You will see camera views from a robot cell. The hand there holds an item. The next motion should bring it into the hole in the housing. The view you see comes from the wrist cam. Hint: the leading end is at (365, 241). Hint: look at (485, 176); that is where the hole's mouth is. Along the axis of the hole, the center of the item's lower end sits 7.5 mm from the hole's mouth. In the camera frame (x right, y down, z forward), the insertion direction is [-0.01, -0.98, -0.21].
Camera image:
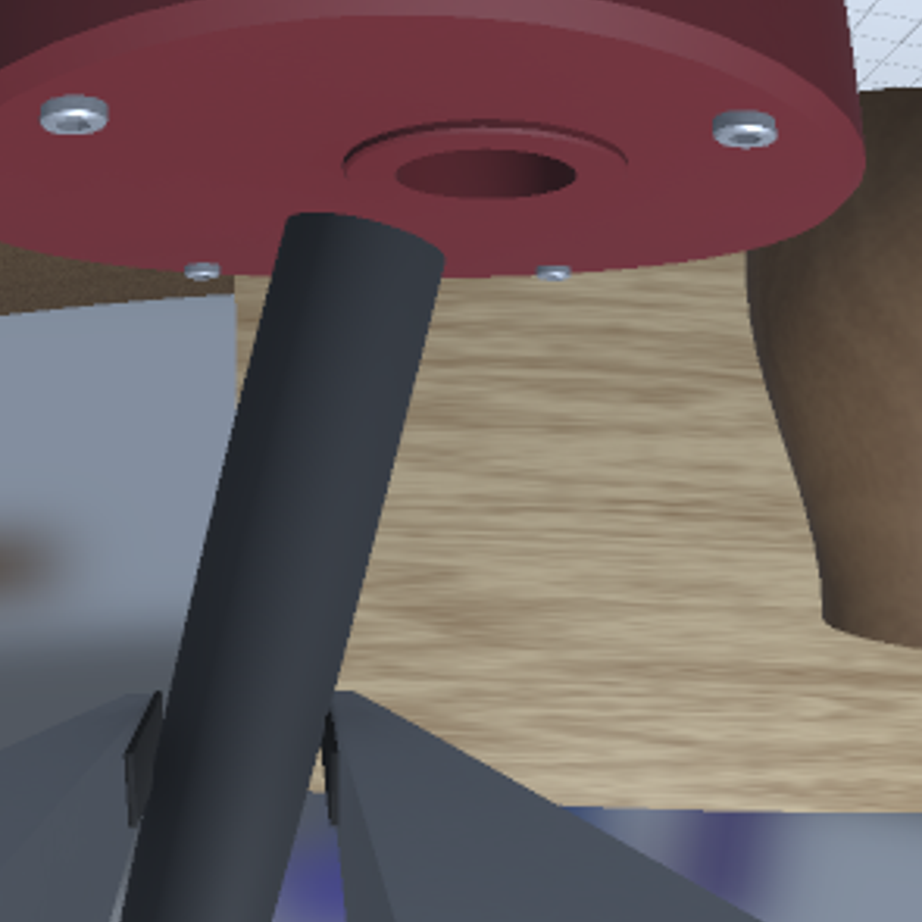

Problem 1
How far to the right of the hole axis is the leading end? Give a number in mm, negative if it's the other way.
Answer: -12.8
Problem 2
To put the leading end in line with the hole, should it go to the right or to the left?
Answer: right
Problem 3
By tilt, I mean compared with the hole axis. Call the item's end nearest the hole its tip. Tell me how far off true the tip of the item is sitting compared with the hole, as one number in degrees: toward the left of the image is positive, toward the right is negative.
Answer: -14°
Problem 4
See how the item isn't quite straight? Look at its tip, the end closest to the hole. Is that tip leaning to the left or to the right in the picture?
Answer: Right
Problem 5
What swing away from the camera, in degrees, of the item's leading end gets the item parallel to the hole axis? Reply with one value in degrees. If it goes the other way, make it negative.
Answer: -4
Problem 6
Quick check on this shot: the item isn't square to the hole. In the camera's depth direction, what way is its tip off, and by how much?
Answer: Away from the camera, 4°
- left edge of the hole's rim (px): (395, 176)
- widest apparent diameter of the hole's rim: 181 px
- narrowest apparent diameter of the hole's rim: 50 px
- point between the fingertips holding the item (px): (241, 721)
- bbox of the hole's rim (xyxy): [395, 149, 576, 198]
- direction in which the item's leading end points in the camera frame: [0.24, -0.95, -0.17]
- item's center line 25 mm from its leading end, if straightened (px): (367, 476)
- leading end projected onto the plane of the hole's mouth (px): (364, 174)
